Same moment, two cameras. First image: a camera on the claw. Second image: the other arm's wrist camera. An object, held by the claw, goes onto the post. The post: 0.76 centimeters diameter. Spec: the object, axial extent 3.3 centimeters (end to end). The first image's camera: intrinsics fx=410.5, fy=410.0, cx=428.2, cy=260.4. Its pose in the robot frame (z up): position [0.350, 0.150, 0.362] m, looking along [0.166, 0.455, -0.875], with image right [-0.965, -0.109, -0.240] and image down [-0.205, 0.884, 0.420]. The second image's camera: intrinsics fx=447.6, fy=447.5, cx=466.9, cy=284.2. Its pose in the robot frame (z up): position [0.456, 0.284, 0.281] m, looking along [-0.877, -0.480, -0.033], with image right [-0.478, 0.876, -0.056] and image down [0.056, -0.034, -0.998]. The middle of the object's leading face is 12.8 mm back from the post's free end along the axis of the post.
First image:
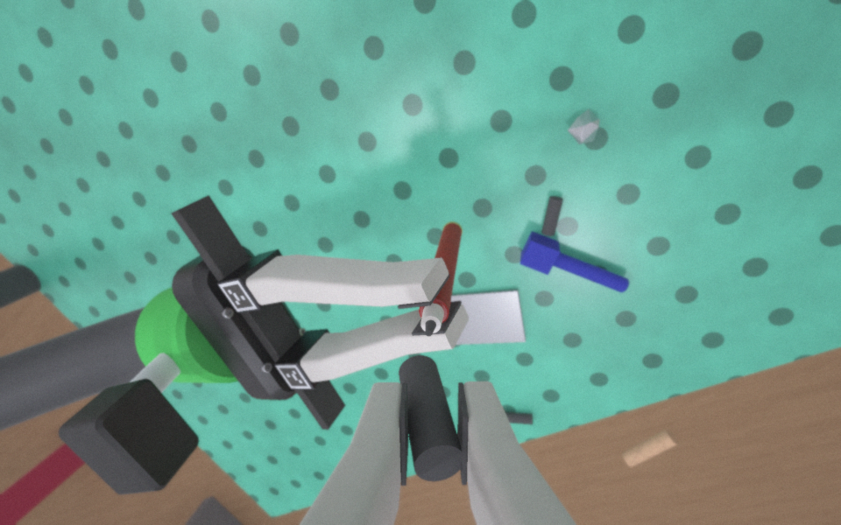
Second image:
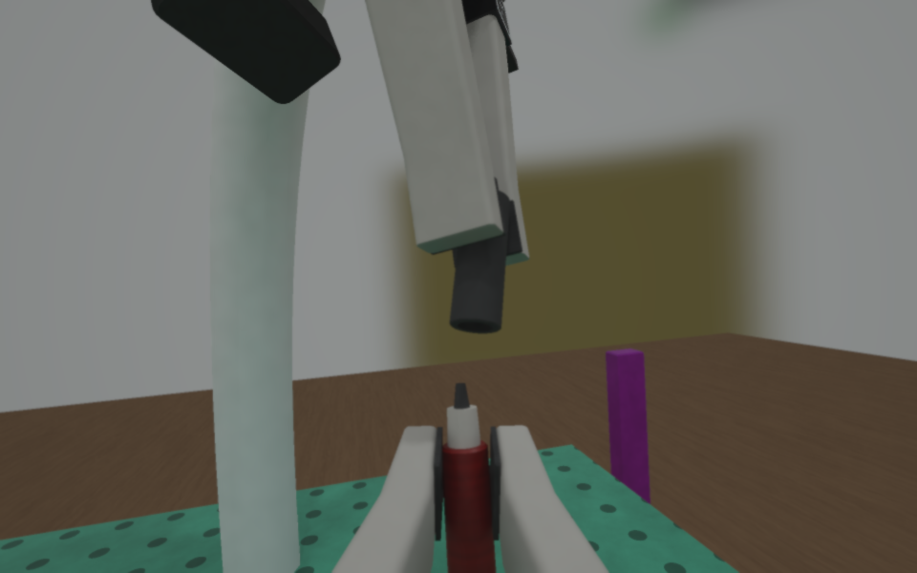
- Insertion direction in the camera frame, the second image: [0.06, 0.99, -0.09]
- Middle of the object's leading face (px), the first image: (417, 370)
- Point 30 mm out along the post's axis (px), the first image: (414, 395)
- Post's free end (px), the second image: (460, 383)
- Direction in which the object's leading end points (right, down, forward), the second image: [-0.09, 0.93, -0.35]
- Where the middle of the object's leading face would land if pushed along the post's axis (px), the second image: (478, 384)
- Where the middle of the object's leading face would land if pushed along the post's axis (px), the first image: (423, 346)
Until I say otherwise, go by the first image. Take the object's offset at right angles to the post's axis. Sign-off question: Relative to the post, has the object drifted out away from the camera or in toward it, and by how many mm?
Out away from the camera, 5.4 mm
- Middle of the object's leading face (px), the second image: (475, 327)
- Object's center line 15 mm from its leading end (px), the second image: (480, 266)
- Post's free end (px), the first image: (428, 333)
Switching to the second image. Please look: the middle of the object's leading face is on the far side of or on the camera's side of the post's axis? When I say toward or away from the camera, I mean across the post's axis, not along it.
Camera's side
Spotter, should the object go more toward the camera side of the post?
No
